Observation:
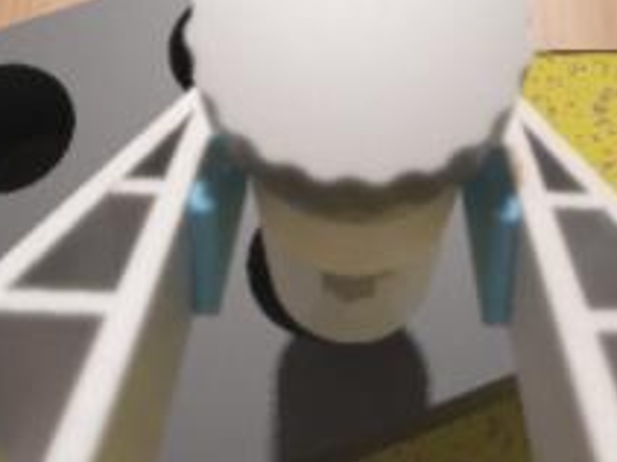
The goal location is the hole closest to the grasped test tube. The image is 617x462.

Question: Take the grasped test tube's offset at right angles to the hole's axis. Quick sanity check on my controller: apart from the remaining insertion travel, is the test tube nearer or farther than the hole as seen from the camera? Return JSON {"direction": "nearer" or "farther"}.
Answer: {"direction": "nearer"}
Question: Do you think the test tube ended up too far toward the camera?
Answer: Yes
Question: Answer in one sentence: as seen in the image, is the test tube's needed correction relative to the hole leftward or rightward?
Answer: Its needed correction is leftward.
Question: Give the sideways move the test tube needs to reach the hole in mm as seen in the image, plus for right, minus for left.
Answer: -3.6 mm
